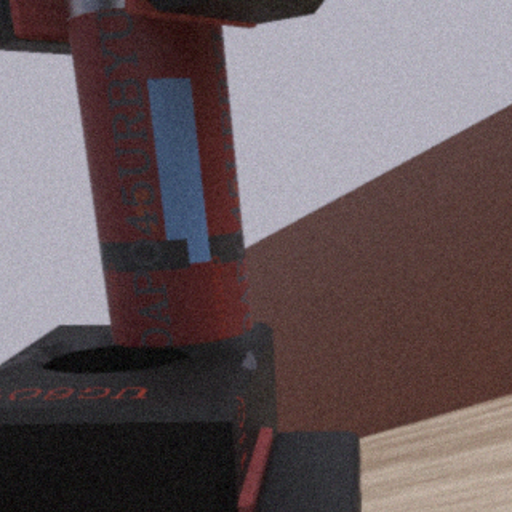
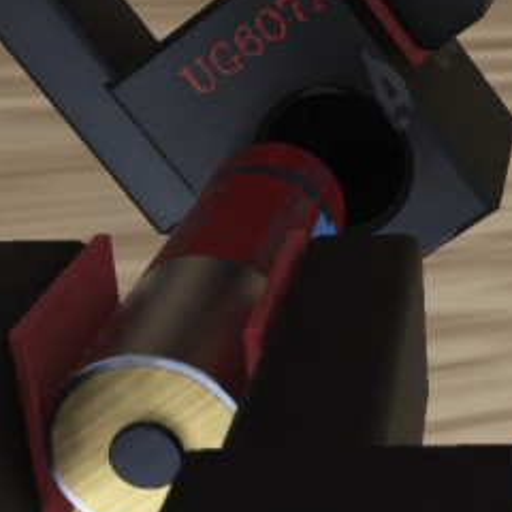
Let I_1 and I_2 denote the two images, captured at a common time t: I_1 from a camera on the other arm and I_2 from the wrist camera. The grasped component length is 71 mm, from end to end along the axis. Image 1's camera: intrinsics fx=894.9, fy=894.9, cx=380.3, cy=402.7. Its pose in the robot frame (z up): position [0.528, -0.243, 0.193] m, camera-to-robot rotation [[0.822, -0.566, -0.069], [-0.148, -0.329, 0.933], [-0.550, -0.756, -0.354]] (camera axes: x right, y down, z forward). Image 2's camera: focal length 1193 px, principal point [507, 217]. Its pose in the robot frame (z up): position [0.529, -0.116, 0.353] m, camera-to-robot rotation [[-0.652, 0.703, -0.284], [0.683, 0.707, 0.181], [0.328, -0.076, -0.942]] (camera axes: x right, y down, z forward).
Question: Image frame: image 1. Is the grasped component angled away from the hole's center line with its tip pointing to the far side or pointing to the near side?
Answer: Near side
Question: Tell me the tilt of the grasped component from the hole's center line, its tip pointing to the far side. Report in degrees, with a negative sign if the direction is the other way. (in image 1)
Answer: -3
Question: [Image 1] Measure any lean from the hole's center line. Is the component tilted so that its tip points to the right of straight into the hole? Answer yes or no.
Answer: yes
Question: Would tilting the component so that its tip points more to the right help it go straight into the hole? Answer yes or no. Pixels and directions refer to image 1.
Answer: no
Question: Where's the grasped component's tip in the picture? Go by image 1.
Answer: [183, 334]
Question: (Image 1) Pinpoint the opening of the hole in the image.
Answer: [116, 351]
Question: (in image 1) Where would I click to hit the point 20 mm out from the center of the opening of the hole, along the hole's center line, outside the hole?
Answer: [103, 218]
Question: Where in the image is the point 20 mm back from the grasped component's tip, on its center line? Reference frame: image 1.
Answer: [167, 200]
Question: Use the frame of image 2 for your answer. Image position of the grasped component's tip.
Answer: [276, 207]
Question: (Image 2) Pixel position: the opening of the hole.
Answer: [332, 164]
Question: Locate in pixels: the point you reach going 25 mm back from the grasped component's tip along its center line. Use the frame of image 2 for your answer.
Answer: [243, 271]
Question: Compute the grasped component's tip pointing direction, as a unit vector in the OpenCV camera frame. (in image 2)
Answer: [0.00, -0.35, 0.94]
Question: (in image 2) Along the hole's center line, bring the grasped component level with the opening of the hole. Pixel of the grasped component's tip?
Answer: [280, 201]
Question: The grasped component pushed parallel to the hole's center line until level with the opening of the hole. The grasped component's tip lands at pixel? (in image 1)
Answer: [185, 350]
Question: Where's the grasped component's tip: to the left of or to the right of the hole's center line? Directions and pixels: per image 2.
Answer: Left
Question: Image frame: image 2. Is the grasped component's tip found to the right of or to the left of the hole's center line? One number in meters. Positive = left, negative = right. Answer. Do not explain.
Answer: +0.008
